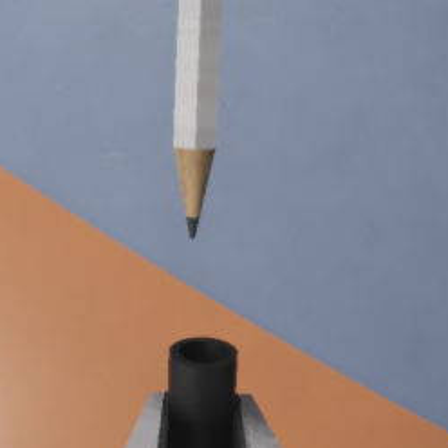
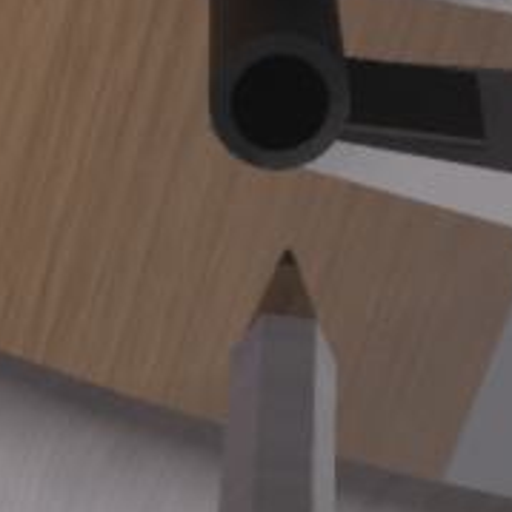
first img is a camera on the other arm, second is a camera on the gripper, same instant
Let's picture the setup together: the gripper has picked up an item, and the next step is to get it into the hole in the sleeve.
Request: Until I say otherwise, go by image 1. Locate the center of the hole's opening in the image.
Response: (203, 351)
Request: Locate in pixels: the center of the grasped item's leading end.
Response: (192, 238)
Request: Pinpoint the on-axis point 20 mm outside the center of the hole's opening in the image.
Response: (206, 257)
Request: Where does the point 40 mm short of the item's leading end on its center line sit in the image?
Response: (199, 21)
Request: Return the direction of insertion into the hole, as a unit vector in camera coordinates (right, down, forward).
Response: [-0.05, 0.98, 0.20]
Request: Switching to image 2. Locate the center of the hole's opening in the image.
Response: (279, 104)
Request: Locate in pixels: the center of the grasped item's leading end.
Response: (287, 252)
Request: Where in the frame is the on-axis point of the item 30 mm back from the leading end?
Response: (279, 446)
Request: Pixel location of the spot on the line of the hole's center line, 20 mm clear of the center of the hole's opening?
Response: (285, 203)
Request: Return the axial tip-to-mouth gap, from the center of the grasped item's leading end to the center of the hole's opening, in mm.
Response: 23.8 mm
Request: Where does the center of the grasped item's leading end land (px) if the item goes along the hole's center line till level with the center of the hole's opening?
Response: (280, 131)
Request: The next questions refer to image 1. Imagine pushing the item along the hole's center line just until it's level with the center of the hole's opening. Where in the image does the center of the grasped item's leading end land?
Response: (189, 352)
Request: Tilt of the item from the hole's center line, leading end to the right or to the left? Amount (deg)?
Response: 0°
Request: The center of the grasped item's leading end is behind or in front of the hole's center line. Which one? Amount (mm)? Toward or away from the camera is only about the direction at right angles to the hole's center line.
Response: In front, 0.5 mm
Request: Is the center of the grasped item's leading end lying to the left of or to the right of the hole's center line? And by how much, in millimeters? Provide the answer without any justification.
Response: Left, 2.8 mm
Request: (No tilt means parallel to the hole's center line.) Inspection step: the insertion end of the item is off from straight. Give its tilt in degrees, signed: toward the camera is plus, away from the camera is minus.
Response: 3°
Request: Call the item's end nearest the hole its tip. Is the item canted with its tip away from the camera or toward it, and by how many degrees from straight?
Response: Tip toward the camera, 3°
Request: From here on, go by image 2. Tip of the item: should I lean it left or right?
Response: Left.
